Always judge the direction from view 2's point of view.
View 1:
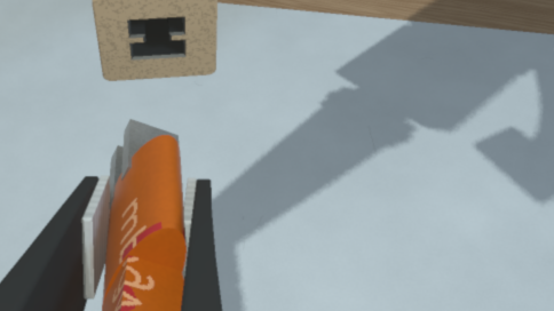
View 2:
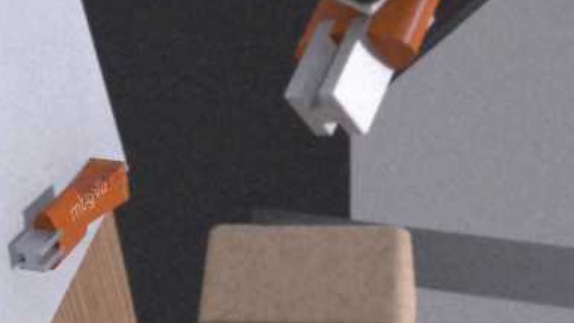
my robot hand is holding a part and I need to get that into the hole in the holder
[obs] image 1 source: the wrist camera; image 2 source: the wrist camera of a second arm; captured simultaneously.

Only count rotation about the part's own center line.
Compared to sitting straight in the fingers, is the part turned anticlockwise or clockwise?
Anticlockwise
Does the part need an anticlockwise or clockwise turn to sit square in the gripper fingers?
Clockwise
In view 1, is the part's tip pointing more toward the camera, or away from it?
Away
